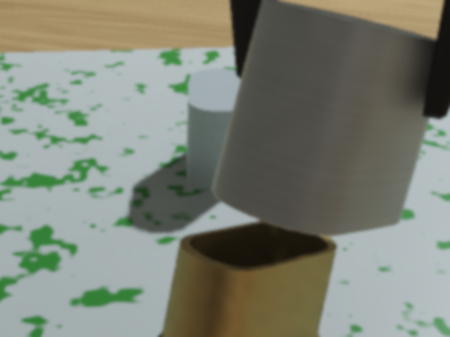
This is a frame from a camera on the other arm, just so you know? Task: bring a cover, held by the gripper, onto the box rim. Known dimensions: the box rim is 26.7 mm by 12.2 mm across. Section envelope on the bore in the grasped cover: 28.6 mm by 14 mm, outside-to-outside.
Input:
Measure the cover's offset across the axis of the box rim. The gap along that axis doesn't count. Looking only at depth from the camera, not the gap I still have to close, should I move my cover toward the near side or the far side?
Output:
Toward the far side.

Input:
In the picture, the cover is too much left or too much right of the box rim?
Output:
Too much right

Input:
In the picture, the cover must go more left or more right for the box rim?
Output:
More left

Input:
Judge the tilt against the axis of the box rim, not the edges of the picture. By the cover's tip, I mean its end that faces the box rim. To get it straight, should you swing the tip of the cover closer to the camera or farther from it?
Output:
farther

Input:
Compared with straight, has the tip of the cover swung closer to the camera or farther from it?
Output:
closer

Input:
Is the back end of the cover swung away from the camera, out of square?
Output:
Yes

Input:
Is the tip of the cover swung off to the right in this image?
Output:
No.
